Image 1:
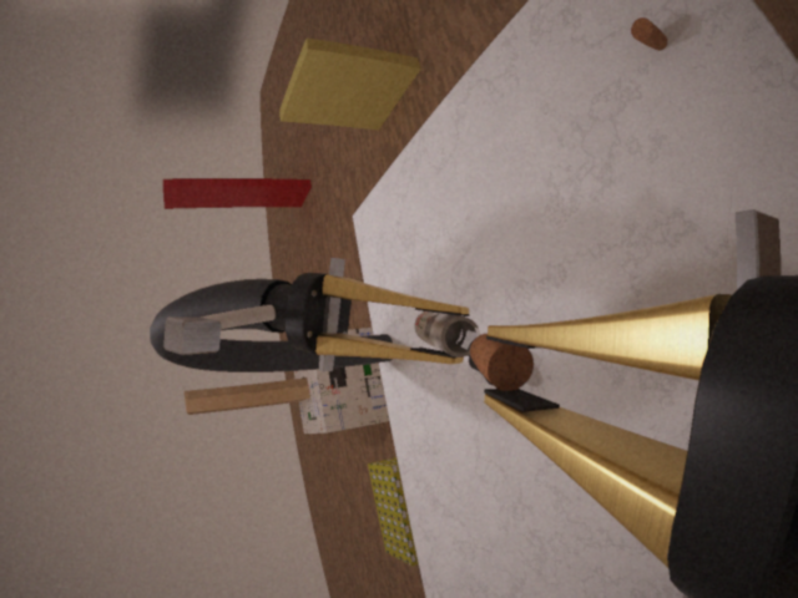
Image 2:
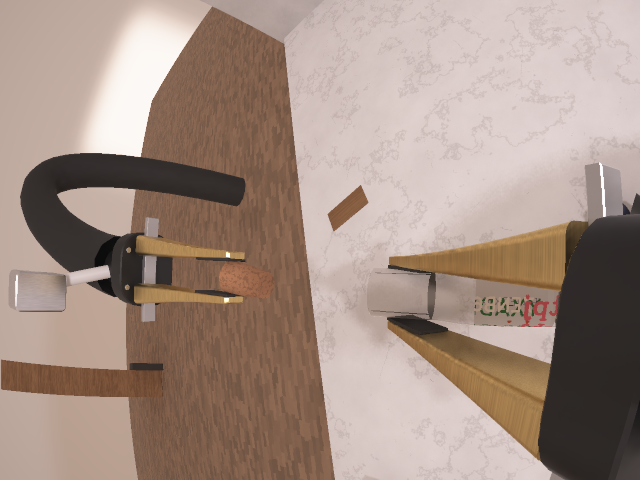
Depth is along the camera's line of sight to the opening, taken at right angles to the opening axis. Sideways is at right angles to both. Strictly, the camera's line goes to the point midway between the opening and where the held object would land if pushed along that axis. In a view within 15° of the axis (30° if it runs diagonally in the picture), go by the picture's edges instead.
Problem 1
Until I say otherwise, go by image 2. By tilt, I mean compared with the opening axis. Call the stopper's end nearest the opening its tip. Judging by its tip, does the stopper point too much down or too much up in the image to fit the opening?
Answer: down
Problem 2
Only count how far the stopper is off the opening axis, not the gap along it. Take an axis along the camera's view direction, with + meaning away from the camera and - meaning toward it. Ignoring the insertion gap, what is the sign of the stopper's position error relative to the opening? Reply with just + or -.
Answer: -
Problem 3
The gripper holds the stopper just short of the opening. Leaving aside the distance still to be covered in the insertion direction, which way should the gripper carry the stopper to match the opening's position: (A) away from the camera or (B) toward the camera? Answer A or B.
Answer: A
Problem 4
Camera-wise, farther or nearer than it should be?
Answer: Nearer
